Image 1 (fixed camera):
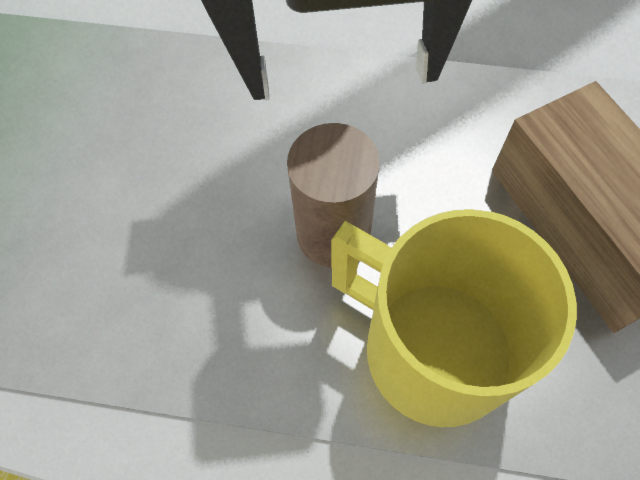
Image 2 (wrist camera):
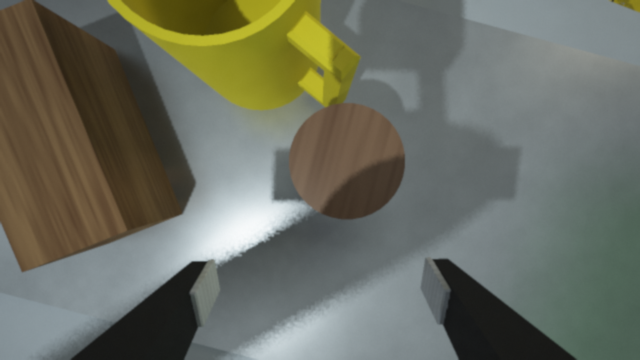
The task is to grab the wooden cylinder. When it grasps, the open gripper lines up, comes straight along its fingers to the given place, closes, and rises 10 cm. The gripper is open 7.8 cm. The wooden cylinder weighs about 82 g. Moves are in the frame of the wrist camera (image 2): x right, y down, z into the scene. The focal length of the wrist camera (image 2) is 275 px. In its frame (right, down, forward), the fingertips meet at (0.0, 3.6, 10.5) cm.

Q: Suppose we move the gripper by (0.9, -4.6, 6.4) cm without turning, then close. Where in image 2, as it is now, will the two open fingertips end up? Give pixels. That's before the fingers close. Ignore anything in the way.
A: (270, 164) and (397, 163)

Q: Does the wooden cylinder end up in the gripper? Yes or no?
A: Yes
